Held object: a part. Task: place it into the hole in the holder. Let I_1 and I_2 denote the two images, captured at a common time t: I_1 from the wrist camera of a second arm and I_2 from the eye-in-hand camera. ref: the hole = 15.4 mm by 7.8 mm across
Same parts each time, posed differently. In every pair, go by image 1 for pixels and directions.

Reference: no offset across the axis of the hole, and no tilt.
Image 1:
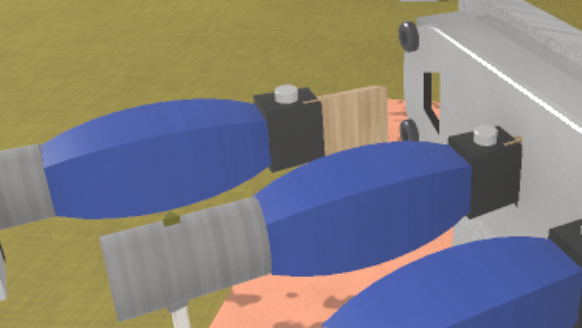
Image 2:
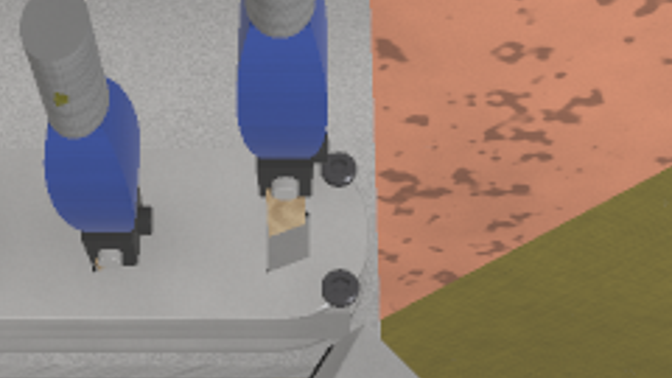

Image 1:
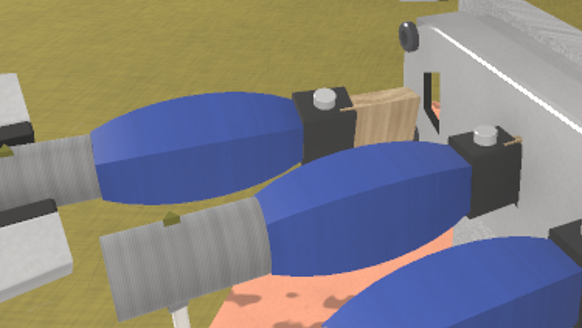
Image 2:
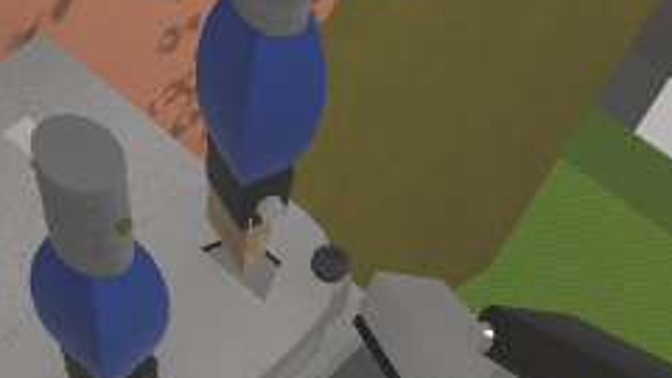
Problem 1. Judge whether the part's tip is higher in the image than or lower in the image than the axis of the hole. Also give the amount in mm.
Lower, 2 mm
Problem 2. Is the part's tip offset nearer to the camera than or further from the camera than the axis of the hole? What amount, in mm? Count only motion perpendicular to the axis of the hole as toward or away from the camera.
Further, 1 mm
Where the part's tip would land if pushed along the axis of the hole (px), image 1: [431, 105]
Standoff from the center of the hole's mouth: 5 mm

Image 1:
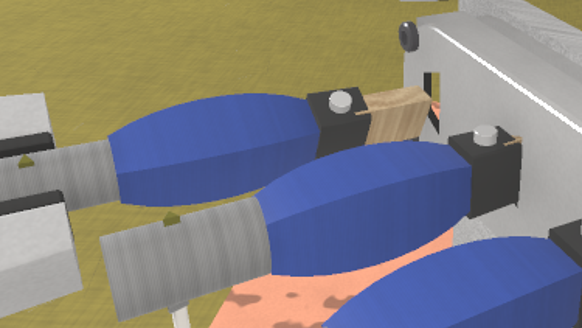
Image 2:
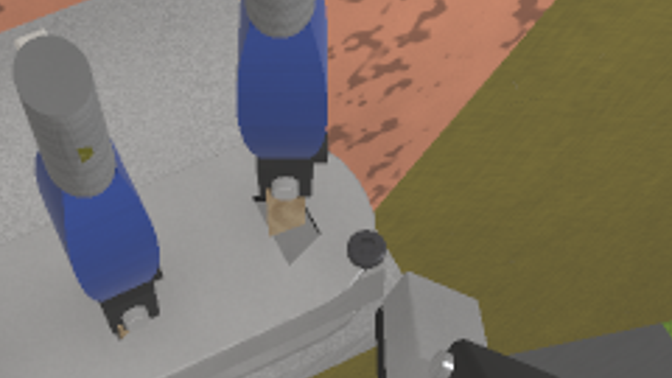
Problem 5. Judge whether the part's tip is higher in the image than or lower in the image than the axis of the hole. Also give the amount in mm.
Lower, 2 mm
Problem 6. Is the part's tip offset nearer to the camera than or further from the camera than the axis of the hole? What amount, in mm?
Further, 2 mm
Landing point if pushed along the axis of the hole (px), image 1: [430, 105]
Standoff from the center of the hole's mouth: 2 mm
